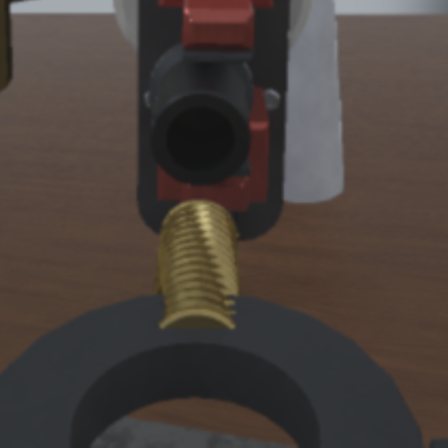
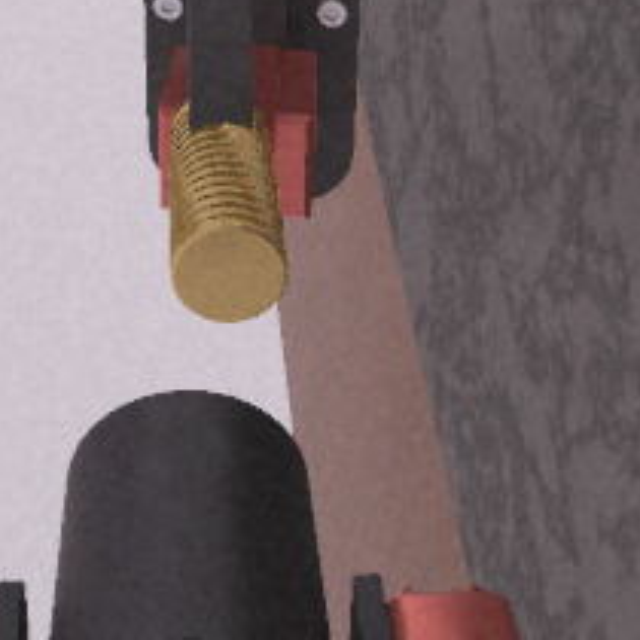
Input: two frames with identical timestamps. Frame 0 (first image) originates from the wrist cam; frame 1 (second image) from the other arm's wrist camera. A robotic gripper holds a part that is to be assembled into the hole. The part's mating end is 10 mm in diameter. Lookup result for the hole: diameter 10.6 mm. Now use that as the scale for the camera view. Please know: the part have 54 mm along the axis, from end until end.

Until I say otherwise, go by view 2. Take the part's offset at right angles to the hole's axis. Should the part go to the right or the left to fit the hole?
It should go to the left.
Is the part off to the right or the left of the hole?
It's off to the right.
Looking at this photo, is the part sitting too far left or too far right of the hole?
It's sitting too far right.
